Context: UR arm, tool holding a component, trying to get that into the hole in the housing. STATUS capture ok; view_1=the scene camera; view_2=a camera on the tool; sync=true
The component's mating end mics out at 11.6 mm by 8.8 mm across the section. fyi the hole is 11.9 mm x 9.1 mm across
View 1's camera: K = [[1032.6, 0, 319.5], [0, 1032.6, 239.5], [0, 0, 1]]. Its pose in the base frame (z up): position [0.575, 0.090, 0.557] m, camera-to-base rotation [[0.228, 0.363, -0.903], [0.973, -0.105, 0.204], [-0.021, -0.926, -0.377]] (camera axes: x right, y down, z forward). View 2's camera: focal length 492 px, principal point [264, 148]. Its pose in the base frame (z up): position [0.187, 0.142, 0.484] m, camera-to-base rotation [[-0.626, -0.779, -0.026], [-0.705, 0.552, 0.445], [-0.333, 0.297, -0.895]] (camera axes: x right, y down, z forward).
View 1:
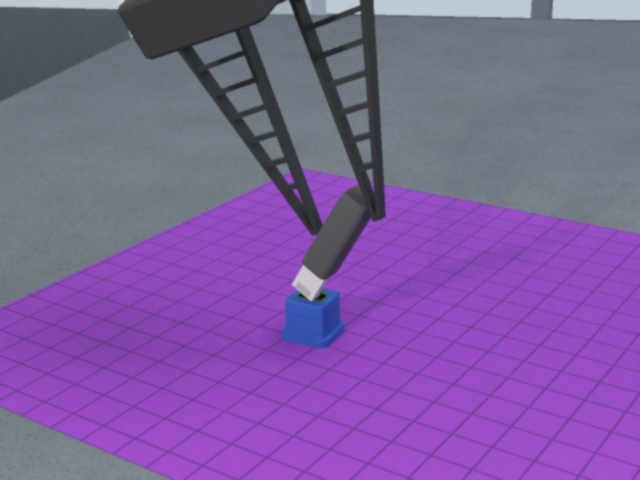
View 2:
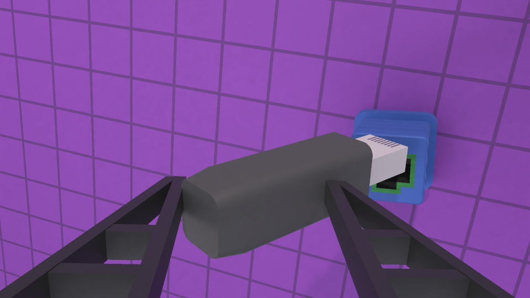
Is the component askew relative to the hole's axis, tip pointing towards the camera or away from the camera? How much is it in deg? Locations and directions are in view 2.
7.9 degrees towards
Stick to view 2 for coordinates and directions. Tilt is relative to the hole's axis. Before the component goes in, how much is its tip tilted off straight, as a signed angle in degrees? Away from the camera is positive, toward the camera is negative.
-7.9°
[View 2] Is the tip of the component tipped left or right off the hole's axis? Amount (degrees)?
29.2 degrees right
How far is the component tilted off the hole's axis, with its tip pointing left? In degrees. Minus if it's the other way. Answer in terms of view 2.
-29.2
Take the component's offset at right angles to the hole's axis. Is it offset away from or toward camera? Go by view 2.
Toward
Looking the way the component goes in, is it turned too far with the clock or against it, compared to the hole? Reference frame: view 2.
With it
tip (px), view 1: [305, 290]
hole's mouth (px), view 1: [312, 295]
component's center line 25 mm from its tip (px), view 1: [329, 250]
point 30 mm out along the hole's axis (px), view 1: [310, 234]
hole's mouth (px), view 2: [387, 169]
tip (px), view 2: [387, 152]
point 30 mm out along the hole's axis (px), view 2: [371, 216]
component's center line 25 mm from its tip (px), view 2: [319, 176]
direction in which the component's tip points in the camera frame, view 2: [0.76, -0.21, 0.61]
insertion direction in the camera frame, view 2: [0.33, -0.30, 0.89]
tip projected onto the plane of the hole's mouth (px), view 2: [389, 146]
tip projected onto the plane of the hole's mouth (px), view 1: [305, 301]
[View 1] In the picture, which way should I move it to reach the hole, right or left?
right
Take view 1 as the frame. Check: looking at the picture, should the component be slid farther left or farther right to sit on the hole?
Farther right
